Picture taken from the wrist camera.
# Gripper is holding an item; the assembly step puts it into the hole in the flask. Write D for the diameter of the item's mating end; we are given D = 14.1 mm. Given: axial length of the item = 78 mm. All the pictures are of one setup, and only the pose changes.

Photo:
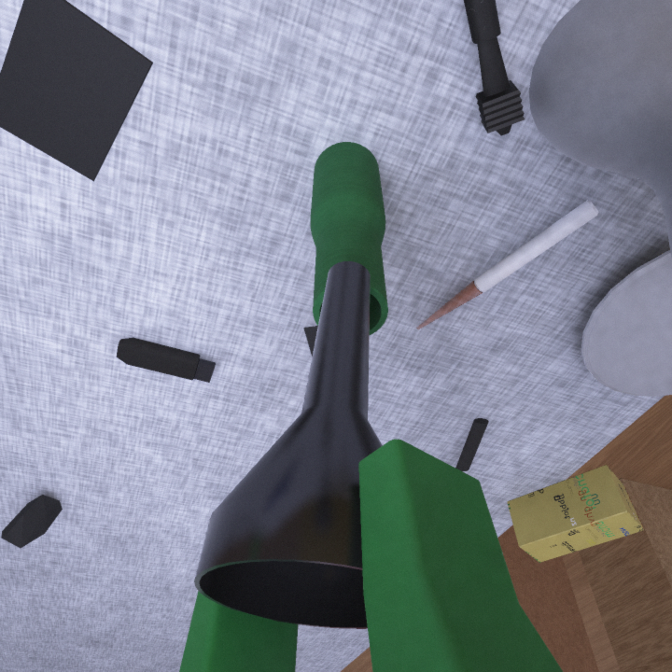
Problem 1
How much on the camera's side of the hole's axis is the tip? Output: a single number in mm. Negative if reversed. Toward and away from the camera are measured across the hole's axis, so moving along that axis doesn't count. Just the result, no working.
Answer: 13.3
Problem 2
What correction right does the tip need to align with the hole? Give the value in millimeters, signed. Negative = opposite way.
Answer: 0.1
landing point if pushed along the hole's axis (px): (348, 274)

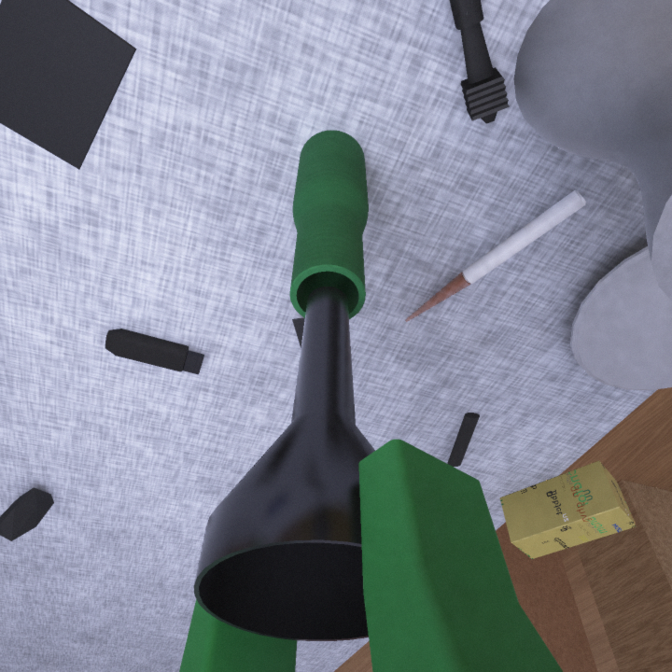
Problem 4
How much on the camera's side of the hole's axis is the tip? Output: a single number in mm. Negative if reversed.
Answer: 0.0
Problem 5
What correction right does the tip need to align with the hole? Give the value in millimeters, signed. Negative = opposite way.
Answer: 0.0
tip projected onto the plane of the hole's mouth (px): (327, 296)

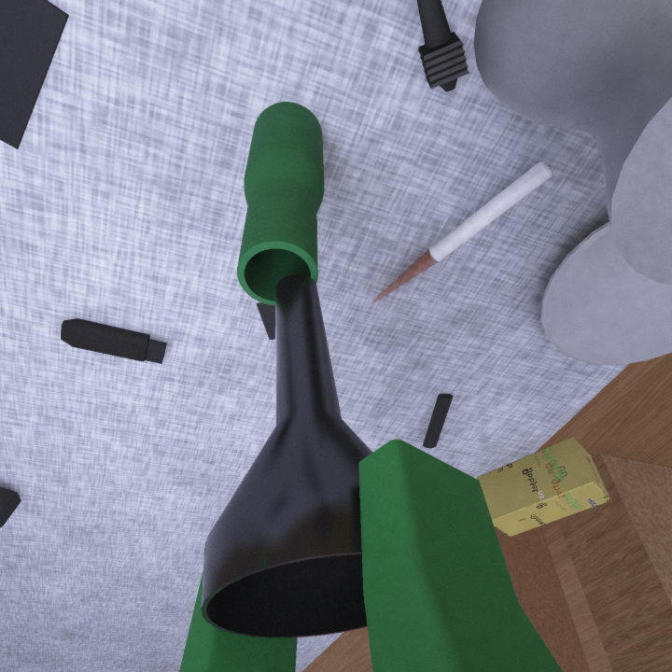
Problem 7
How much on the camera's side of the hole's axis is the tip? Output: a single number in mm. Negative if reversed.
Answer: -3.8
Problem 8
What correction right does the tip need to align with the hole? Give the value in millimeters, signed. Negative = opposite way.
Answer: -5.2
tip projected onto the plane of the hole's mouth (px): (296, 288)

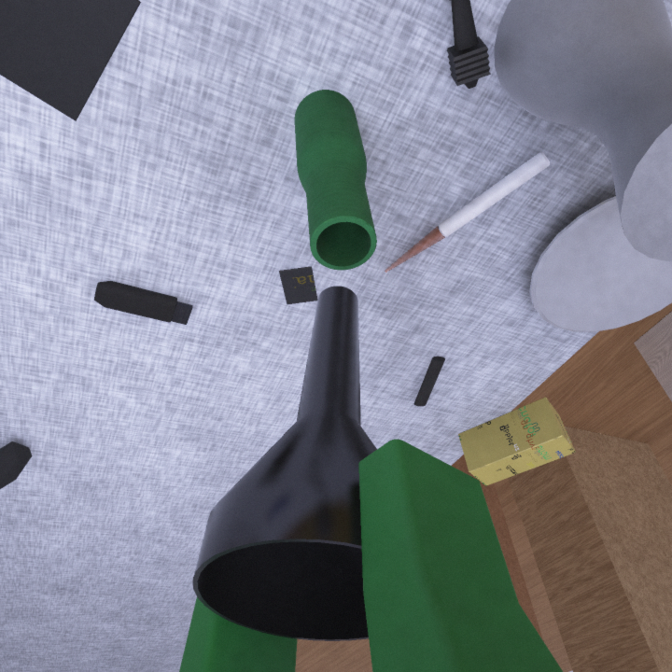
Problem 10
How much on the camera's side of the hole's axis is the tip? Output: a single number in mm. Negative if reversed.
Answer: 2.4
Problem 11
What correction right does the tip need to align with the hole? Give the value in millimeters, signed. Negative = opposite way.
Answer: 4.0
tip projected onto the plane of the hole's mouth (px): (330, 240)

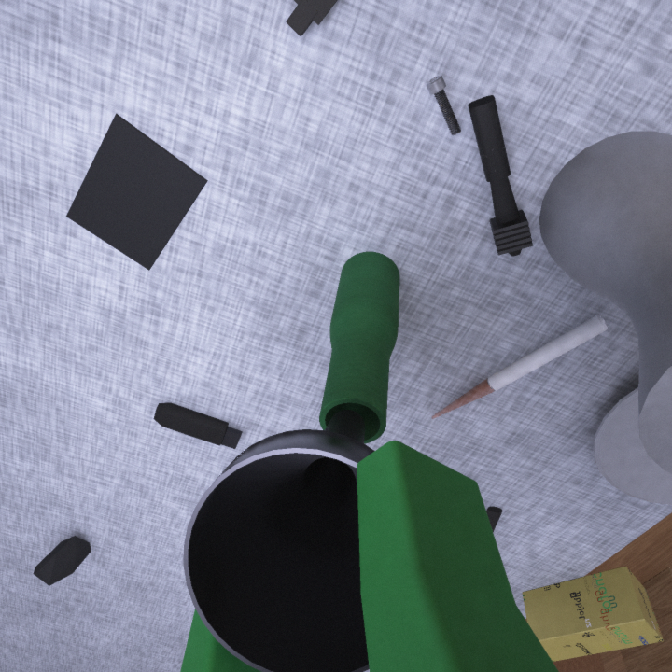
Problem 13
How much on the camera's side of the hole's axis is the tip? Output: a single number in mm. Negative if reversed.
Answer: 0.9
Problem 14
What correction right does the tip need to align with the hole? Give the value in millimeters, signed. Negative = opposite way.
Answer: 1.4
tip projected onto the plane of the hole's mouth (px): (348, 420)

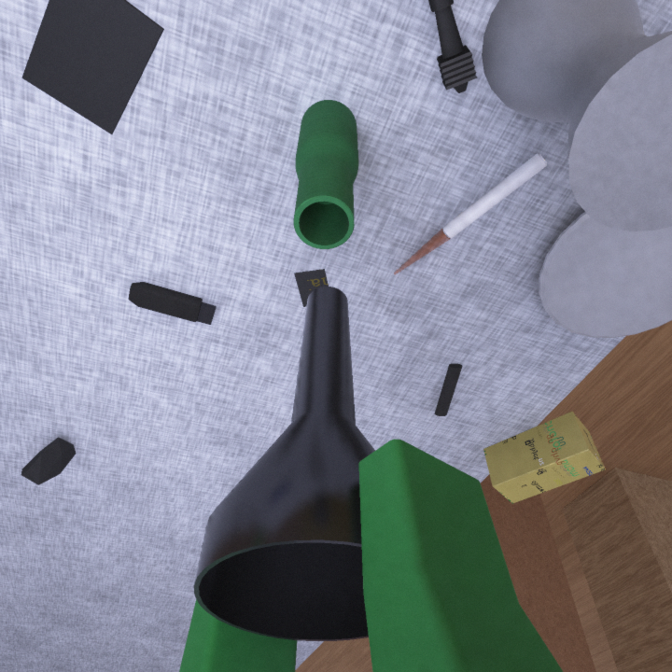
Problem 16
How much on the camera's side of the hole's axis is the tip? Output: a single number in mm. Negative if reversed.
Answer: 3.1
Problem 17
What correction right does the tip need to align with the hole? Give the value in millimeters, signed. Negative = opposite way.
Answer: -2.2
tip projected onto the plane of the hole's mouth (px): (330, 216)

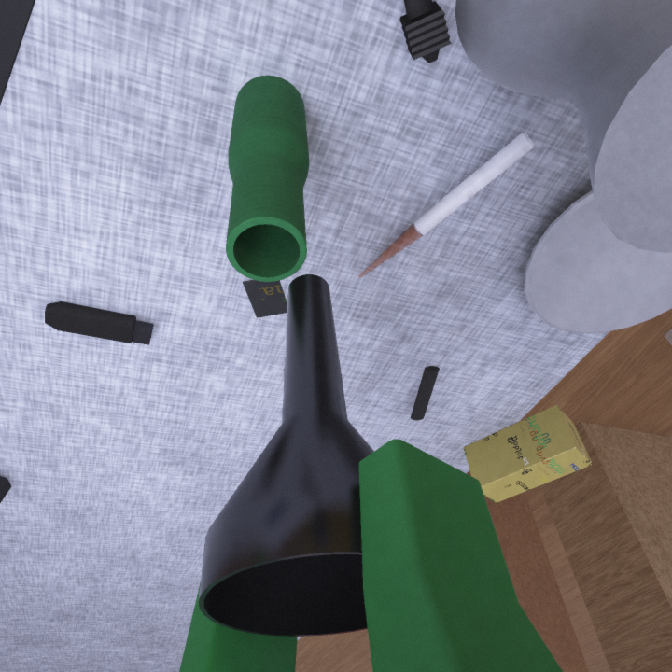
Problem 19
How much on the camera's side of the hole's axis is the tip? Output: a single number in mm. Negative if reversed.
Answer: -8.4
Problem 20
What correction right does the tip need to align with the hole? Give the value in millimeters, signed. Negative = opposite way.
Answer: -11.0
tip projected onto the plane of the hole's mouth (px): (307, 275)

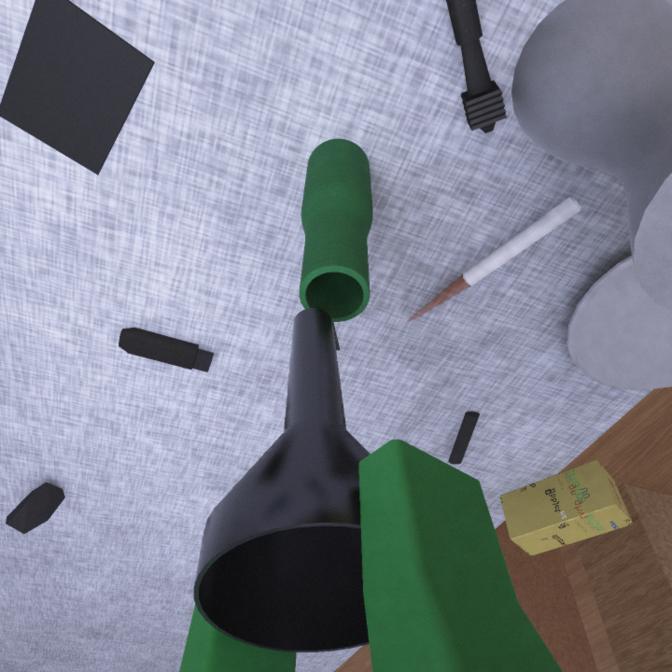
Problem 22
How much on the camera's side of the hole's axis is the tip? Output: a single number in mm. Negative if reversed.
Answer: -2.0
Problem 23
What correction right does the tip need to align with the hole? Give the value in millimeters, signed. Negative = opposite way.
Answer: 5.9
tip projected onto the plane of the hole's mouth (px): (314, 299)
